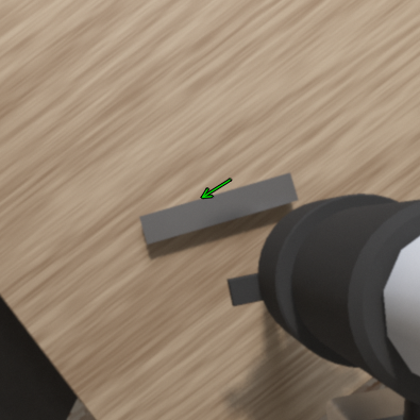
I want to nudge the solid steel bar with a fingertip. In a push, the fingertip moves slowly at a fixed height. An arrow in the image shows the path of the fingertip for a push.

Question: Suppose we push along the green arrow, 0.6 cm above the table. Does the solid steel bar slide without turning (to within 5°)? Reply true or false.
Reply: true
